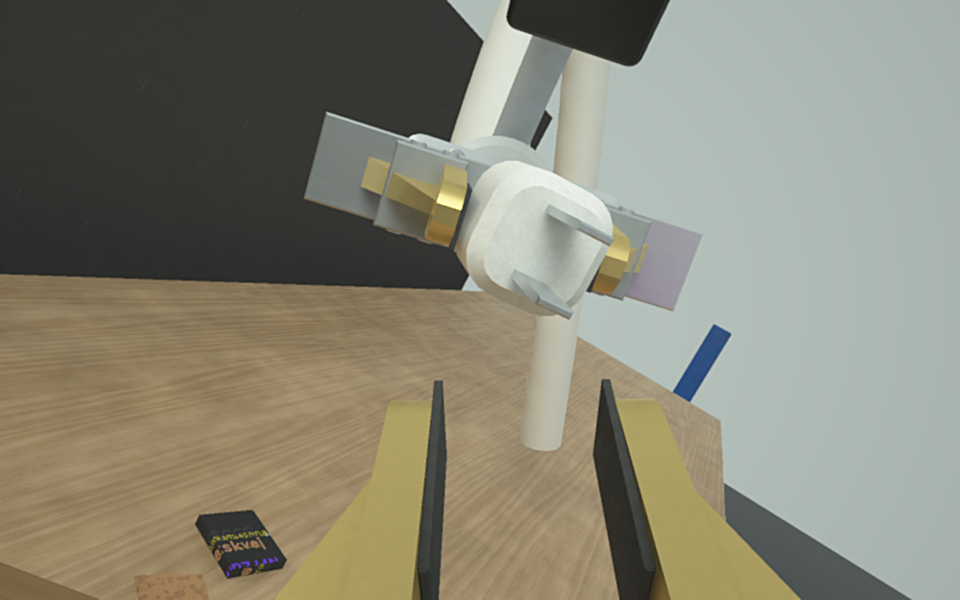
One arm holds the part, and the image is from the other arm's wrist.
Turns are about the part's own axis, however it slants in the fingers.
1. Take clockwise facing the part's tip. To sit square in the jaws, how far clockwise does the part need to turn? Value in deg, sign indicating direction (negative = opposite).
-10
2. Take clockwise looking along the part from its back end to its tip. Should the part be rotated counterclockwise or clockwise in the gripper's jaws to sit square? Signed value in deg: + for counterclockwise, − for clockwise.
-10
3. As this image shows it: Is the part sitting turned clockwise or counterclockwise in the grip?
Clockwise
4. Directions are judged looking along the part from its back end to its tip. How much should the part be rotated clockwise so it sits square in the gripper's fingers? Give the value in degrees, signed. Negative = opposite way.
10
